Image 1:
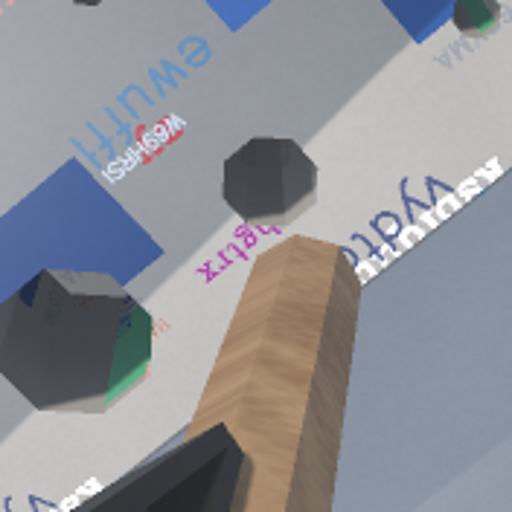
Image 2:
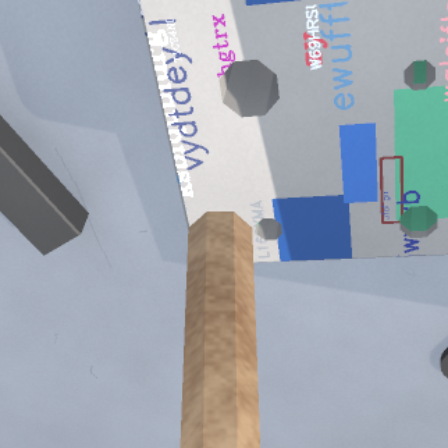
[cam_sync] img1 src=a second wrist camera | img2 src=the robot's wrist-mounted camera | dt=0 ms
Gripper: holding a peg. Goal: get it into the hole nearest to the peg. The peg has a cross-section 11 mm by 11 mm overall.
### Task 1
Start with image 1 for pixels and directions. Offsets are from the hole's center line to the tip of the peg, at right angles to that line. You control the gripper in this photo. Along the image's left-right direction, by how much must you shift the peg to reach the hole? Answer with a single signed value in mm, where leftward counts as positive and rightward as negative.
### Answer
+3 mm
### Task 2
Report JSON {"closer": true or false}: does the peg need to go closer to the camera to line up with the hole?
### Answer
{"closer": false}
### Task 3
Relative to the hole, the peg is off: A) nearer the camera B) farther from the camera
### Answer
A
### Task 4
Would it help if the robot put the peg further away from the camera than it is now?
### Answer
Yes
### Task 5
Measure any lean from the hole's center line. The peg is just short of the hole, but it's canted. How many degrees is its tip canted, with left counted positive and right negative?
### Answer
-5°
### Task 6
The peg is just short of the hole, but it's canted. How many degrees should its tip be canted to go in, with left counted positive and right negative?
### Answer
+5°
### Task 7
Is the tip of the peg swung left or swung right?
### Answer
It's swung right.
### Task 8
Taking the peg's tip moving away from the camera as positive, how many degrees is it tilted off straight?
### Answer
7°
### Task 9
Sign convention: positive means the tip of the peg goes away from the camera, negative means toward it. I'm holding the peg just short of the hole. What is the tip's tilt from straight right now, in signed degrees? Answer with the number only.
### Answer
7
